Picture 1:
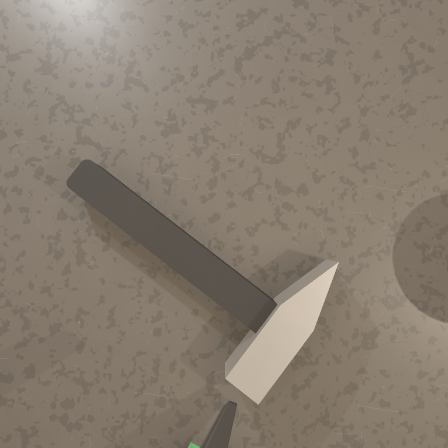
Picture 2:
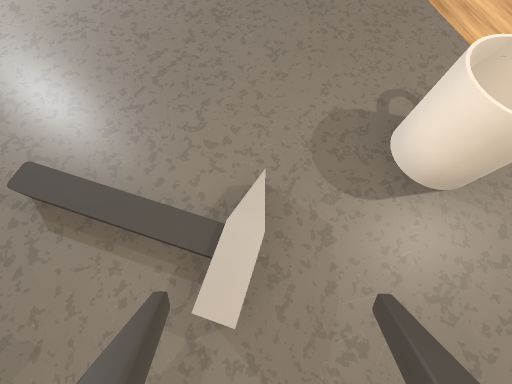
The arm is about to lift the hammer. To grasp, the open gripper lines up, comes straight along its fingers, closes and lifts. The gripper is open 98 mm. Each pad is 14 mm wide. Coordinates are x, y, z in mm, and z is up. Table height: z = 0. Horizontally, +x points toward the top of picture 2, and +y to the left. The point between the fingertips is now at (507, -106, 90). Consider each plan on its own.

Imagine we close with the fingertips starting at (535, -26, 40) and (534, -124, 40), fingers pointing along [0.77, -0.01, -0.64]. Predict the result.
The fingers miss it, and close on air.

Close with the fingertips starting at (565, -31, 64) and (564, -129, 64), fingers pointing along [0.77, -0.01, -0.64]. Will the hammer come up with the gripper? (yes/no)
no
